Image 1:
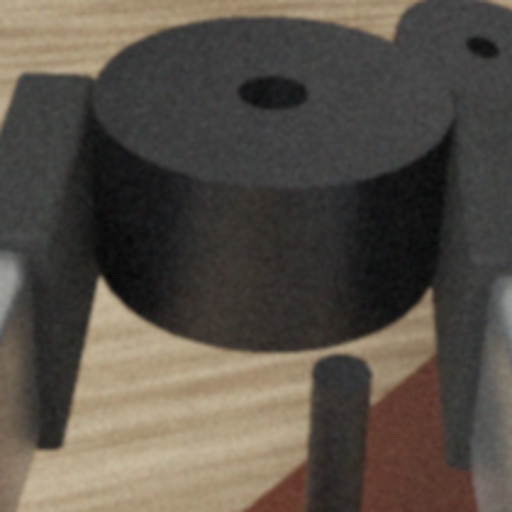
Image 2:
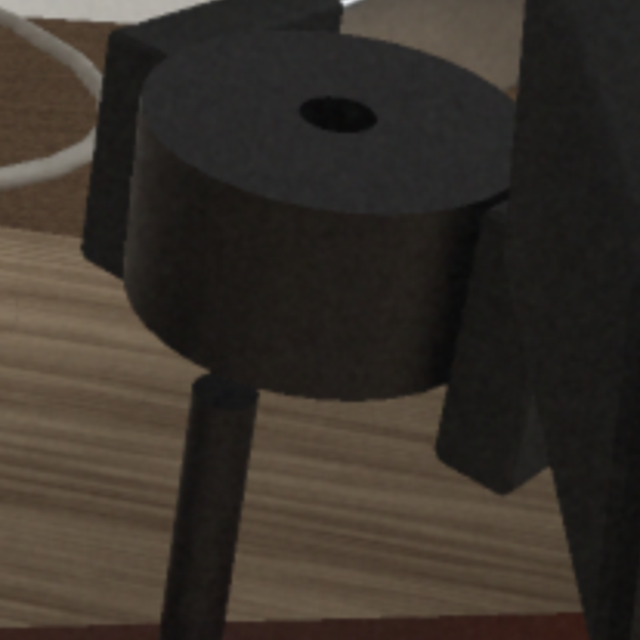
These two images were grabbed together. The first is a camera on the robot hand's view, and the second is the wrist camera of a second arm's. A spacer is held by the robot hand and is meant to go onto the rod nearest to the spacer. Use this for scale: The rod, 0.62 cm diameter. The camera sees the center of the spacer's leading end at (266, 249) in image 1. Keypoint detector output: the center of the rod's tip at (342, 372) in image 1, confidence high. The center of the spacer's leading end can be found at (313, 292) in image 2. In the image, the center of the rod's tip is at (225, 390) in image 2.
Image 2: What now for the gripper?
Shift the spacer 6 mm to the left and 5 mm further from the camera. Then push it straight on.
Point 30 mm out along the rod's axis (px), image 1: (360, 119)
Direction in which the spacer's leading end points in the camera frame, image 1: [-0.05, 0.89, 0.46]
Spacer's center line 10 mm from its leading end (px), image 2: (327, 191)
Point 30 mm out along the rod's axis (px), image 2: (267, 97)
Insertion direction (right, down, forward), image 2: [-0.12, 0.92, 0.37]
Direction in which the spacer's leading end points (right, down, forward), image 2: [-0.10, 0.92, 0.39]
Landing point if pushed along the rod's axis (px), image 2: (291, 432)
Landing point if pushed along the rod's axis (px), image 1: (261, 366)
